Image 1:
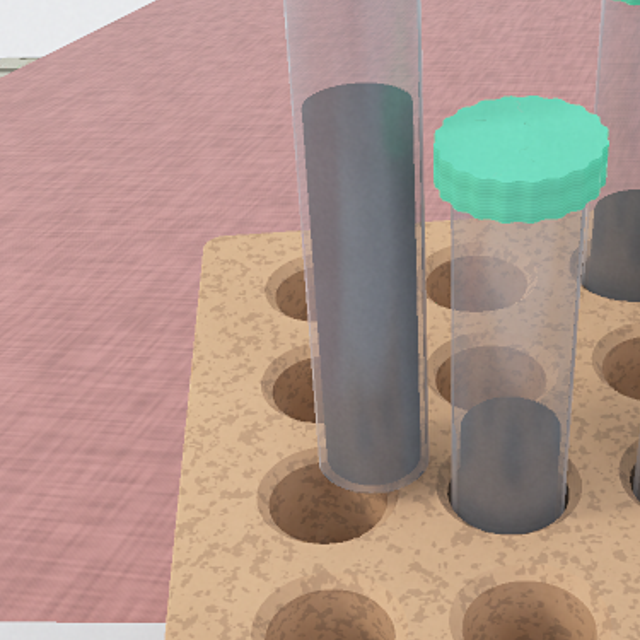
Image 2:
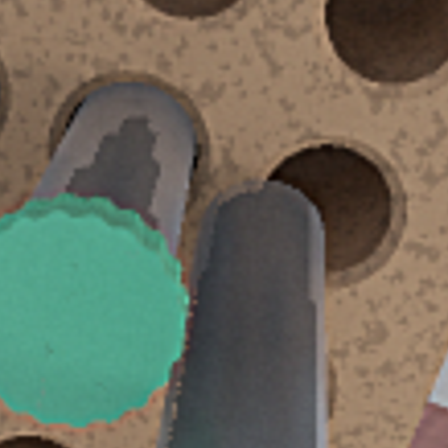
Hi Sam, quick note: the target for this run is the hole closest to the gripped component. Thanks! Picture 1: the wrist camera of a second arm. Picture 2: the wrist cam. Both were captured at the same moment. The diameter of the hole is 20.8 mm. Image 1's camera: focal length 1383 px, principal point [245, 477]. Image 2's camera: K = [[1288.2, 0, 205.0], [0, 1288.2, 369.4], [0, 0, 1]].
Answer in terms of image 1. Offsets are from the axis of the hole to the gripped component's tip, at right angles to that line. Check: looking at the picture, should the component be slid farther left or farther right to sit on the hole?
Farther left

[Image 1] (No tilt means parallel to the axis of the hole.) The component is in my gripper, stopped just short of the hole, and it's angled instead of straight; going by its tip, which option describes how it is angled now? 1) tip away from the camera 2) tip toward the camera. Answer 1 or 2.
2

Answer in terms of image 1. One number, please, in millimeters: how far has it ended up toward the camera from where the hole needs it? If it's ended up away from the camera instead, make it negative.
-6 mm
